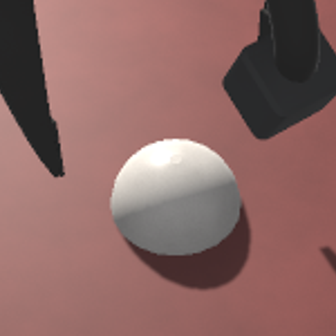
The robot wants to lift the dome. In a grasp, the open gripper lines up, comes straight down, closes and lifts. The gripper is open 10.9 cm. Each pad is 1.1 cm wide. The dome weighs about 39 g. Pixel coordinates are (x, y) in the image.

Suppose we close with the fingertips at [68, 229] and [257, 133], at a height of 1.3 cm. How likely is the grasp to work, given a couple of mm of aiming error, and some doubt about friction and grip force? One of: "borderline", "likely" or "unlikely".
borderline
